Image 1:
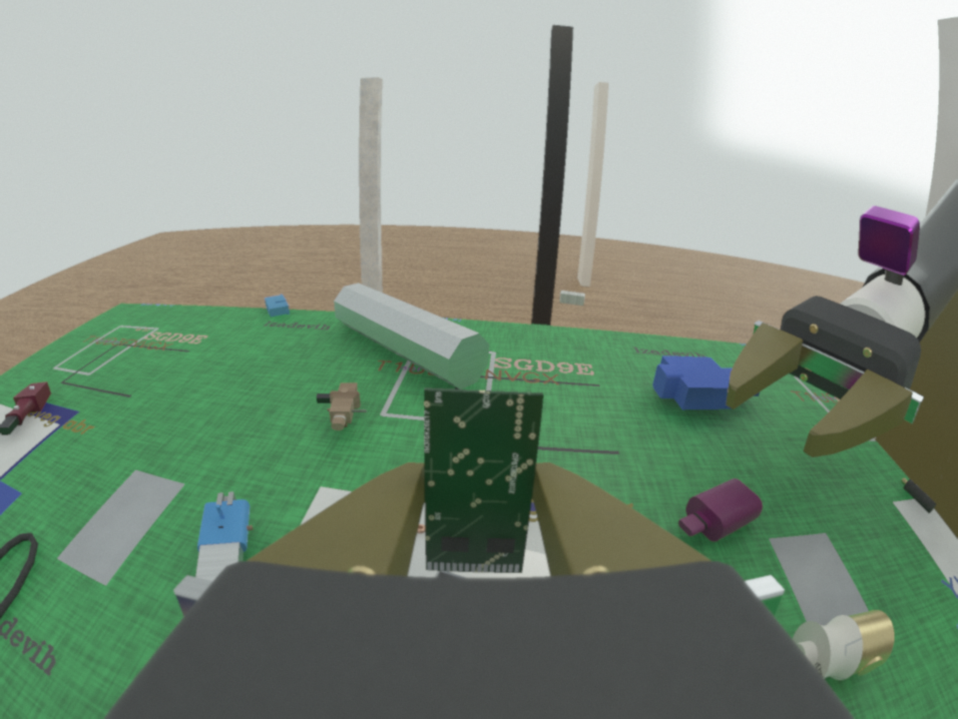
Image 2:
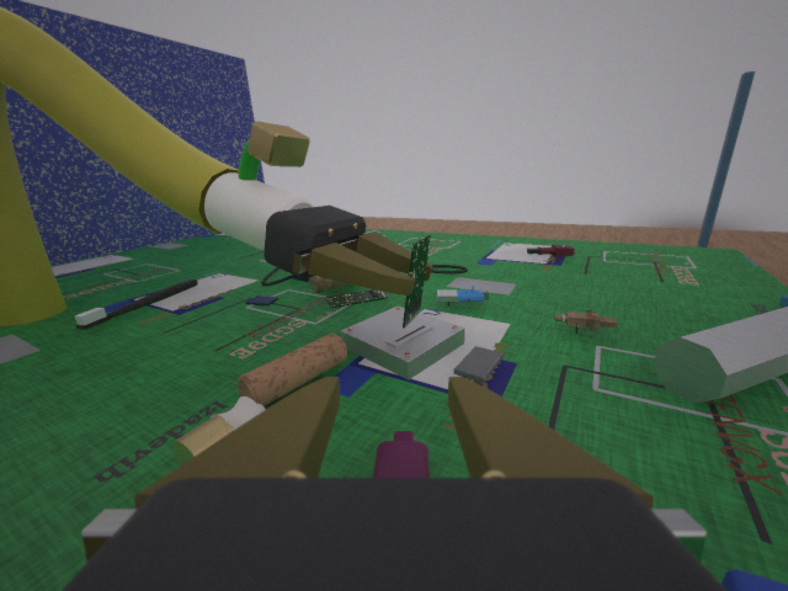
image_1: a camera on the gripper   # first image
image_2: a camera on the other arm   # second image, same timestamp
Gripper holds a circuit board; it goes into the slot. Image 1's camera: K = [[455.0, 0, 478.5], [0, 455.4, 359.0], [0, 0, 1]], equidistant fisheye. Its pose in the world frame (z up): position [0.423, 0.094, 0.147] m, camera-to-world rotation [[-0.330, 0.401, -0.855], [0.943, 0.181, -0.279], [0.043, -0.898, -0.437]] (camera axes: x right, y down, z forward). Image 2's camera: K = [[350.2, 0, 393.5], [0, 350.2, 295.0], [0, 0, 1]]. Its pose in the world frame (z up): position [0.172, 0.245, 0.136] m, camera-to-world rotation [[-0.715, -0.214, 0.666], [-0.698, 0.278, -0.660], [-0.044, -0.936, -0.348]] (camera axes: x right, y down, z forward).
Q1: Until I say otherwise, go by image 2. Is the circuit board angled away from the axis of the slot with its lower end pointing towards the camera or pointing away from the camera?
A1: away
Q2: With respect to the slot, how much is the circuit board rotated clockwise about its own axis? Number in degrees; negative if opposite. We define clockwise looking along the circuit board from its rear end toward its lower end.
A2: -19
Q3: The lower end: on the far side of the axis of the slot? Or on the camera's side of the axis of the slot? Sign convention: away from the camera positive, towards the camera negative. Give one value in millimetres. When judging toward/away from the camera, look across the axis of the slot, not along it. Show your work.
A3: Image 2: lower end at (411, 320), slot at (410, 333)
Image 1: lower end at (474, 571), slot at (482, 587)
Let g be the gap along the axis, d the offset away from image 2's camera, and s the offset to the right in image 2
s ≈ 1.1 mm
In image 2 it looks 9.8 mm out along the axis: 0.89 g + 0.45 d = 9.8
In image 1 it looks -3.2 mm across the axis (right is positive): -0.89 d - 0.46 s = -3.2
Solving: g = 9.5 mm, d = 3.0 mm
Answer: 3.0
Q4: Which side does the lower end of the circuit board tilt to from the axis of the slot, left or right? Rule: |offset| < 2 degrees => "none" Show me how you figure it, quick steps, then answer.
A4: Lower end at (411, 320)
50 mm back along its center line: (419, 257)
If it were straight, that would be at (409, 255)
The difference has a component of 10.2 px right
At about 1.43 px/mm, that's 10.2 / 1.43 = 7.1 mm
Its rear end leans asin(7.1 / 50) = 8° that way, so its lower end points left
Answer: left
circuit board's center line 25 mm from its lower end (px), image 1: (477, 510)
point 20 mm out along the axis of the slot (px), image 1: (485, 550)
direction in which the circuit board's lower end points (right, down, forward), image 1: [-0.05, 0.96, 0.29]
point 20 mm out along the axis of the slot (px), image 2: (409, 308)
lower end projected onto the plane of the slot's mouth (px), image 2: (411, 331)
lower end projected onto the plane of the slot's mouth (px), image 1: (473, 587)
